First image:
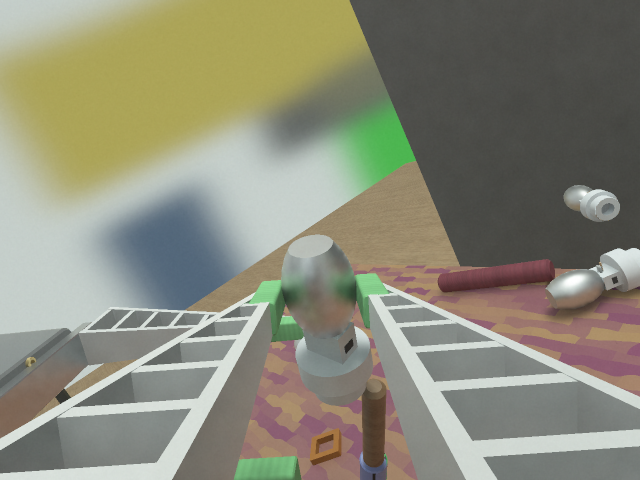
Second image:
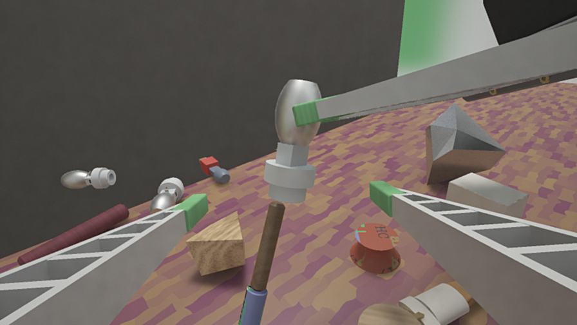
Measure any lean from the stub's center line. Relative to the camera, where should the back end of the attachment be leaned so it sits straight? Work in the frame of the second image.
Away from the camera

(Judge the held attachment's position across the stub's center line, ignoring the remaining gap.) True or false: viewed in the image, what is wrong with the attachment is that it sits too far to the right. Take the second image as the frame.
True

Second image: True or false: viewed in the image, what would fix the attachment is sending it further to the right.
False

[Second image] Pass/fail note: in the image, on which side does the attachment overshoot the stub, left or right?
Right

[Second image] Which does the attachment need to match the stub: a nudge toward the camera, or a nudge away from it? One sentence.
It needs a nudge away from the camera.

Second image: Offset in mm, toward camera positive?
13.5 mm

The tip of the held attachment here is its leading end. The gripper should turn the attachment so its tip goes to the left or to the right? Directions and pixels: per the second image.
So the tip goes to the left.

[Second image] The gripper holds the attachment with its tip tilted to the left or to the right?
The tip is tilted to the right.

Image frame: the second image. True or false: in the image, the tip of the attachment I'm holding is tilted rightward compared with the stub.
True
